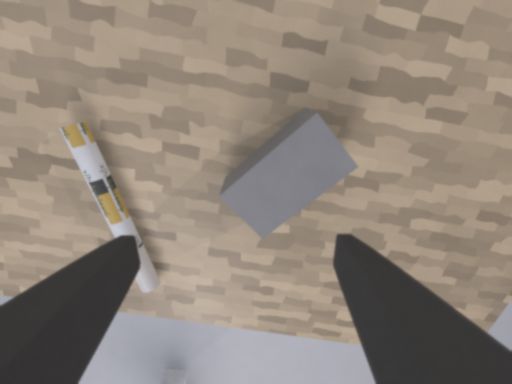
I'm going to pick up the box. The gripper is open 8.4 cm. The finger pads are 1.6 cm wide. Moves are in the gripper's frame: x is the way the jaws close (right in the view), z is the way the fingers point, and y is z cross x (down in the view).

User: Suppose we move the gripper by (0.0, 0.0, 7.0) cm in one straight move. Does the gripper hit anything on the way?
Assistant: Yes

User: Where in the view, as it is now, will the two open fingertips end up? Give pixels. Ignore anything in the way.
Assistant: (181, 189) and (305, 188)

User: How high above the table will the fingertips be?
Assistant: 2.3 cm
